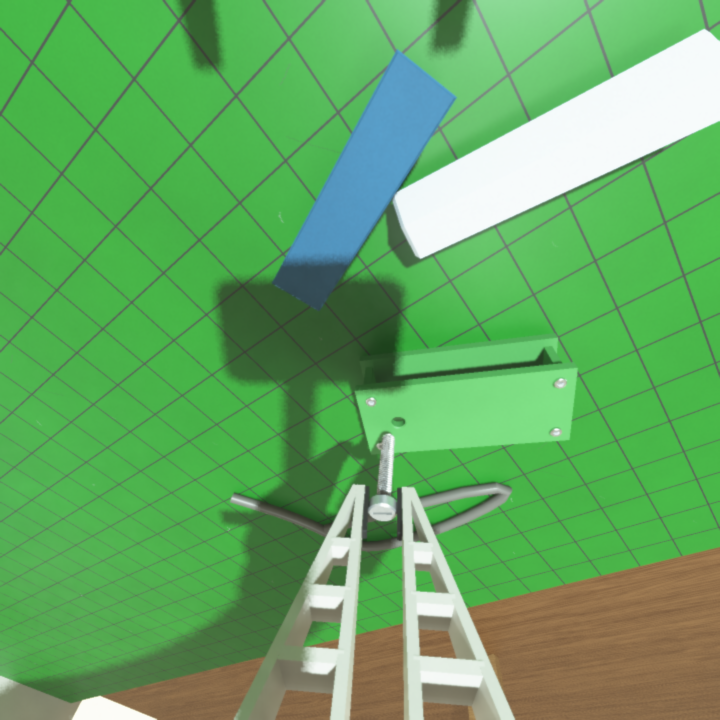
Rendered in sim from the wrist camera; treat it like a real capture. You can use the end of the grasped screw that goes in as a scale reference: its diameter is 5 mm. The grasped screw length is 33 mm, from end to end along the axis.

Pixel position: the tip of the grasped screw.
x=388, y=437
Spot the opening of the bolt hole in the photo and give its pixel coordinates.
x=398, y=422
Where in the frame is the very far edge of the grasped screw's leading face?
x=388, y=442
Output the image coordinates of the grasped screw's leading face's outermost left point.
x=382, y=437
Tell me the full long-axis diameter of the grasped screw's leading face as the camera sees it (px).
12 px
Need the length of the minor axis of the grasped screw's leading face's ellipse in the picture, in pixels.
8 px
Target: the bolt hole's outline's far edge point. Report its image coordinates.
x=398, y=427
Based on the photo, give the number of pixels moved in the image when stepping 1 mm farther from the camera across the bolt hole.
1.9
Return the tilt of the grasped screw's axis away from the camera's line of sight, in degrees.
48 deg
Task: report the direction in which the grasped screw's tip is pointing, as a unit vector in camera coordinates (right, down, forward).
[0.12, -0.58, 0.80]
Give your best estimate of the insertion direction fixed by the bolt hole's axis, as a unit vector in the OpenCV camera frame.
[0.09, -0.55, 0.83]
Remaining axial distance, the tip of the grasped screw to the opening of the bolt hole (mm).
4.6 mm
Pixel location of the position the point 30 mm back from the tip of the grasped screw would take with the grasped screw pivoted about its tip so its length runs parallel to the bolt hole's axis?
x=386, y=502
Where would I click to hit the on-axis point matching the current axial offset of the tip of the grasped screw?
x=398, y=430
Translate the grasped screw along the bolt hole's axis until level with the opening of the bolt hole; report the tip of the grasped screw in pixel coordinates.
x=388, y=429
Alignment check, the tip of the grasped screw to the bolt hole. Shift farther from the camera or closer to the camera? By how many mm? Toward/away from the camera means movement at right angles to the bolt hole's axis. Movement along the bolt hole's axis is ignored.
closer, 4.0 mm
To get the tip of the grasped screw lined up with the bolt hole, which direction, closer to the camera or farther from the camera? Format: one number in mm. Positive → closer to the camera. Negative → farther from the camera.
4.0
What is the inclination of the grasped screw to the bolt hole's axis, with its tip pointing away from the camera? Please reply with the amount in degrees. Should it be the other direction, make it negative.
-3
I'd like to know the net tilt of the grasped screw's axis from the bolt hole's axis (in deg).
3 deg
